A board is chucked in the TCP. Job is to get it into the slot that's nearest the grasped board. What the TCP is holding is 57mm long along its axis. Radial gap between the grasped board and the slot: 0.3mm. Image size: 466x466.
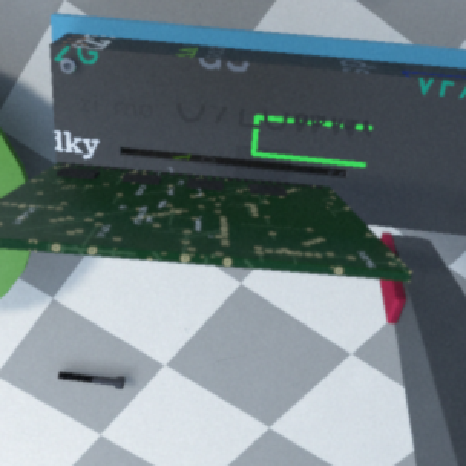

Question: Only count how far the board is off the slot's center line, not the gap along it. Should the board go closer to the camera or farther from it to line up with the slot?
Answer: Farther
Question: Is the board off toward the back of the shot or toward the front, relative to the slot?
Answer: Toward the front
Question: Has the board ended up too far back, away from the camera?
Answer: No
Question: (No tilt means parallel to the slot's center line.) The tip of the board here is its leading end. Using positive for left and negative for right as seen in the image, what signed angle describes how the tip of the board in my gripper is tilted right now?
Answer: 3°
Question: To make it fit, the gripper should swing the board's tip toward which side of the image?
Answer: Right
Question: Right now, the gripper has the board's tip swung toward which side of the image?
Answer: Left
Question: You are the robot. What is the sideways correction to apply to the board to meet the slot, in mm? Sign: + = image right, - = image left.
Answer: +8.8 mm
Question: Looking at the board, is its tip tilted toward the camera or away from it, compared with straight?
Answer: away
